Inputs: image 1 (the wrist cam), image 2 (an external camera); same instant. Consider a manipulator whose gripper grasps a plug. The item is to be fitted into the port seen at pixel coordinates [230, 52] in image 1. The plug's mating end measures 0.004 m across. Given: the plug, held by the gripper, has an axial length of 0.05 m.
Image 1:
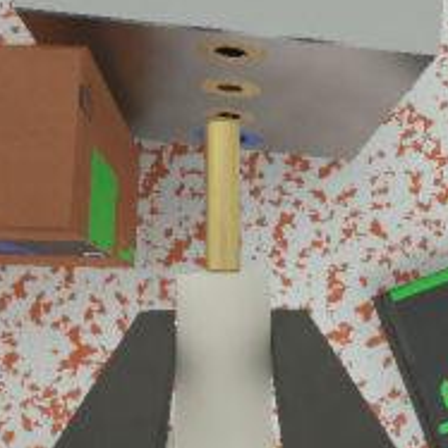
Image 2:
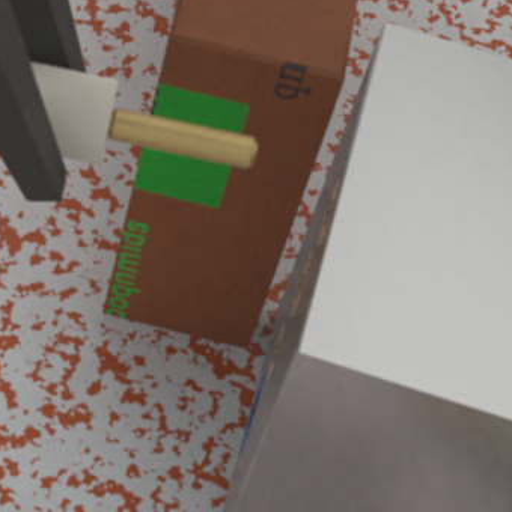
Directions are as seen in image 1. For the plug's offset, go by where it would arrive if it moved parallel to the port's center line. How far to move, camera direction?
7.1 mm away from the camera.
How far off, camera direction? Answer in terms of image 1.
7.1 mm too close to the camera.
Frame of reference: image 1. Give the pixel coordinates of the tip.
(222, 120)
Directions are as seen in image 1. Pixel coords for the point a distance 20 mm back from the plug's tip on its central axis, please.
(223, 293)
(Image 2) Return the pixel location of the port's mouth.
(329, 212)
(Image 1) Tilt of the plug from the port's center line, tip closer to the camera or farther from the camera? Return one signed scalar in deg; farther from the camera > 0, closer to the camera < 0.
0
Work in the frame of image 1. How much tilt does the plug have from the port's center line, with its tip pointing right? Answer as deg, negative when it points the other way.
-6
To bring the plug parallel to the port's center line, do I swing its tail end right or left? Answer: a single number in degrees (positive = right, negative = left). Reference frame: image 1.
-6
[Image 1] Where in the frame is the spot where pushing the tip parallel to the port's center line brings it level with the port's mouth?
(231, 33)
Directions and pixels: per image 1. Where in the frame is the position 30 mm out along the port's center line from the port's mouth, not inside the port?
(205, 287)
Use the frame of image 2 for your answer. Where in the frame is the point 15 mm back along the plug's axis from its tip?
(133, 128)
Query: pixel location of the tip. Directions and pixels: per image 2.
(255, 153)
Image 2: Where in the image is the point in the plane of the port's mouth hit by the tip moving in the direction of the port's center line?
(341, 180)
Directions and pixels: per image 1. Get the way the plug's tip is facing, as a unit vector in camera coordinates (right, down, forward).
[-0.02, -0.98, 0.20]
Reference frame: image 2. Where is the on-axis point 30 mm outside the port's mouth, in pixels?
(96, 140)
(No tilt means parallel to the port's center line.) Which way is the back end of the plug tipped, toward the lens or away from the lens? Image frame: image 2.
Toward the lens
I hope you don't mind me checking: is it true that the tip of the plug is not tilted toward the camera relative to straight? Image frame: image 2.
Yes
